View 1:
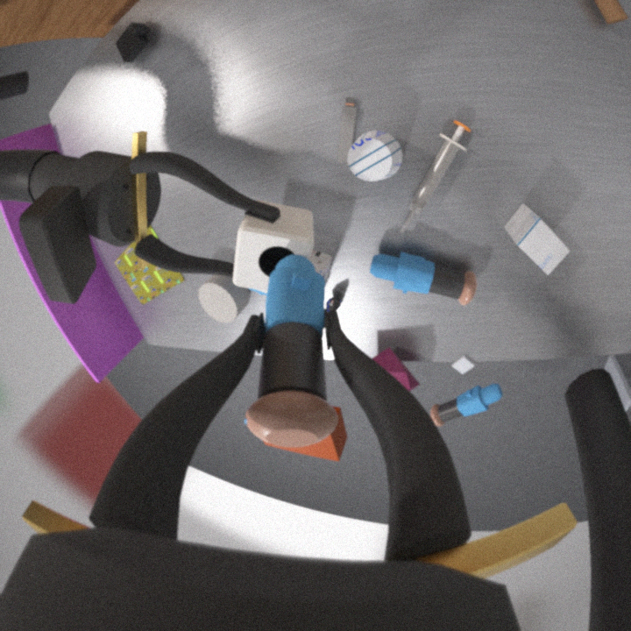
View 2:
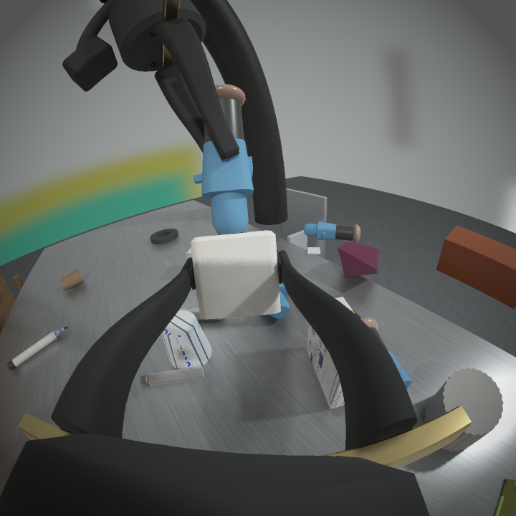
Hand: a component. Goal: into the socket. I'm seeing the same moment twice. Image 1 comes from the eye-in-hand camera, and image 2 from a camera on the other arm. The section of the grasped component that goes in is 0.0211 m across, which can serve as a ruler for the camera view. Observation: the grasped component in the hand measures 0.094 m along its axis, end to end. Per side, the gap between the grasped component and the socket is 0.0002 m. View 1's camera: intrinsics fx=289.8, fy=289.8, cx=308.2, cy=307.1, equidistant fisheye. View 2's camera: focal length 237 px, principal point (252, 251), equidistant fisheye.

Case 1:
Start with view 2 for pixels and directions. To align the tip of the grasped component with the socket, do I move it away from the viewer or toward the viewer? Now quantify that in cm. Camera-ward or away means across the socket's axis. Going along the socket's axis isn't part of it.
0.95 cm toward

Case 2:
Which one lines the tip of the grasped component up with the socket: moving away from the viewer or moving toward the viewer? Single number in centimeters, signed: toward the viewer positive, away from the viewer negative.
0.95

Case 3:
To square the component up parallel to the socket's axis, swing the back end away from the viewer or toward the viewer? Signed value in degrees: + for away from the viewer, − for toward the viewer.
-1
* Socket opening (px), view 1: (278, 263)
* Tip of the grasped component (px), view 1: (295, 266)
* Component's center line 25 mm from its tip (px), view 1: (294, 296)
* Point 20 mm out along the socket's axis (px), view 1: (274, 286)
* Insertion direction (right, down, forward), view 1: [-0.01, -0.67, 0.74]
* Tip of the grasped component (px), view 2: (231, 233)
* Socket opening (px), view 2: (230, 233)
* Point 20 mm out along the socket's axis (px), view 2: (227, 197)
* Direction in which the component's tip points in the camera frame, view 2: [0.08, 0.99, 0.08]
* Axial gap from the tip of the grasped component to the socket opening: 0.02 cm
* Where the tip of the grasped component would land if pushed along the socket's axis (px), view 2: (231, 233)
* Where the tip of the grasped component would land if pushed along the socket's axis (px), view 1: (295, 266)
